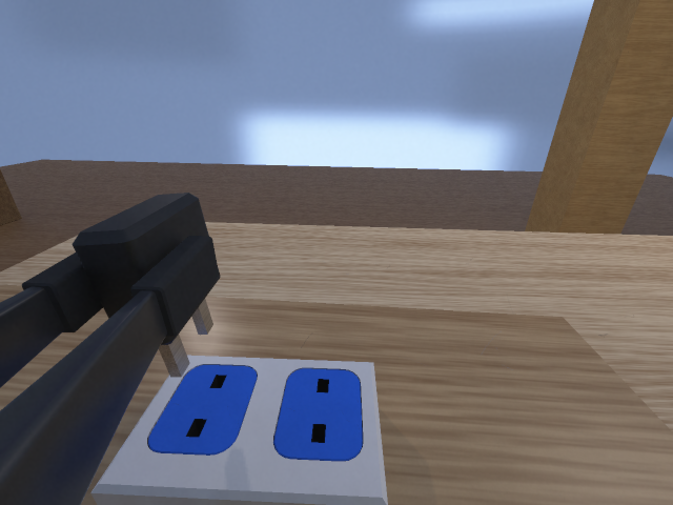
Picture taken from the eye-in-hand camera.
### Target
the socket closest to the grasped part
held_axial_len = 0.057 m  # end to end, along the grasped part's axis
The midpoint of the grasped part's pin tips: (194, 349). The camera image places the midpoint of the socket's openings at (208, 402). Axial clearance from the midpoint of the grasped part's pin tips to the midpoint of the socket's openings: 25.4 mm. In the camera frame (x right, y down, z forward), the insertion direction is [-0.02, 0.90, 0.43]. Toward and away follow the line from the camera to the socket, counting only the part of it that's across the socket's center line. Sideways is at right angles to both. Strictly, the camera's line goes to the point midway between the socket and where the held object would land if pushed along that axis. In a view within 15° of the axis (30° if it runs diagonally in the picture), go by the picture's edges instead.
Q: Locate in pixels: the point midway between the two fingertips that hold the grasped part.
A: (164, 255)
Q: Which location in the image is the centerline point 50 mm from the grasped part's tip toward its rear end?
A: (151, 230)
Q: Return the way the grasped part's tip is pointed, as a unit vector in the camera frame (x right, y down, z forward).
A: [0.08, 0.90, 0.43]
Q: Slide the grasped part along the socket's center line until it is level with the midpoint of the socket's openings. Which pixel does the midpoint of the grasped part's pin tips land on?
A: (205, 394)
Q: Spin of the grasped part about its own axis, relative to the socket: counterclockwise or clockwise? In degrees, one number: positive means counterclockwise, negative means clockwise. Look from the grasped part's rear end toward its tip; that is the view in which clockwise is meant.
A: 0
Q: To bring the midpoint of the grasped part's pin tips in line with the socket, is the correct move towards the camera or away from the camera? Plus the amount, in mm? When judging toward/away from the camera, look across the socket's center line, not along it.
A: towards, 4.7 mm
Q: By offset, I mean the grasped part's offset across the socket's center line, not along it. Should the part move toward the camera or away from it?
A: toward
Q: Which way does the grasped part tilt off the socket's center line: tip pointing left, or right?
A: right
